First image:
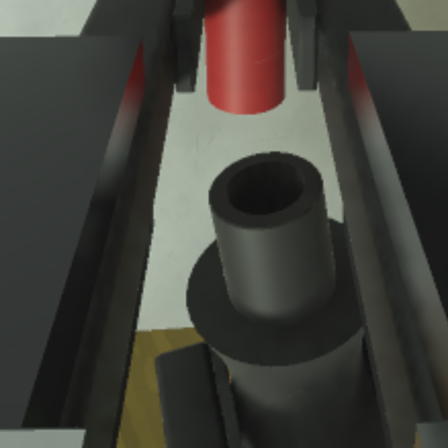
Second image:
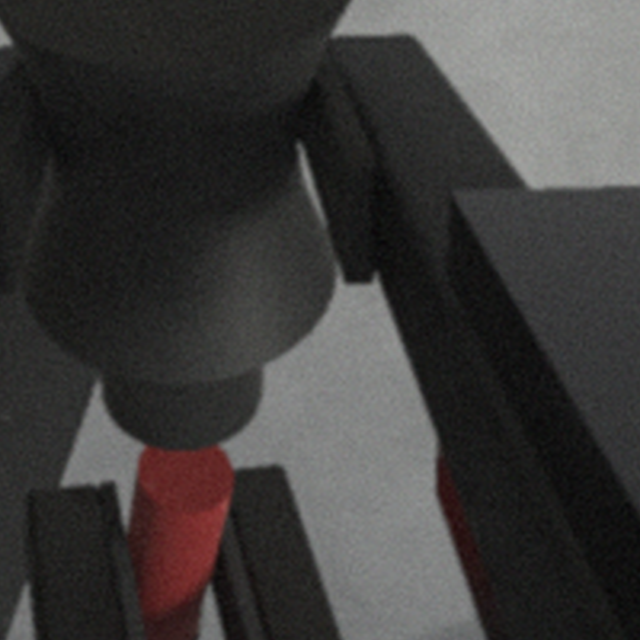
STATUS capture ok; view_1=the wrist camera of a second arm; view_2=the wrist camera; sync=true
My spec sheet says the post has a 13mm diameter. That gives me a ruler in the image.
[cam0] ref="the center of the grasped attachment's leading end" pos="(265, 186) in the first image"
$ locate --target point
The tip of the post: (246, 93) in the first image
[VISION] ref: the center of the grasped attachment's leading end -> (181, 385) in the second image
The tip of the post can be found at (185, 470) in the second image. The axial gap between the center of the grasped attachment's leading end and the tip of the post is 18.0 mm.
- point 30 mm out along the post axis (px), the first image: (248, 241)
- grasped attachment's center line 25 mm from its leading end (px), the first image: (284, 295)
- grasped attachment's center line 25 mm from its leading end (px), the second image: (177, 233)
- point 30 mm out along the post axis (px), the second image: (218, 311)
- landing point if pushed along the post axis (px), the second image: (164, 476)
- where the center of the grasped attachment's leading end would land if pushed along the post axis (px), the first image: (264, 95)
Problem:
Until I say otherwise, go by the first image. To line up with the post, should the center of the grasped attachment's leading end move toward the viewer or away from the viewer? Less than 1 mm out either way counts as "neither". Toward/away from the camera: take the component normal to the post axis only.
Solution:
neither
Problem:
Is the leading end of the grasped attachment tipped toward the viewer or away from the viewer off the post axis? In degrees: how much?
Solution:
2° toward
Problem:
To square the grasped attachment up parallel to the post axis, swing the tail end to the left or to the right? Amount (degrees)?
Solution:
8° left
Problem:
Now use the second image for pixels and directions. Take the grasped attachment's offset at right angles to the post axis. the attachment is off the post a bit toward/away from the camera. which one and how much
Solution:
toward, 1.7 mm
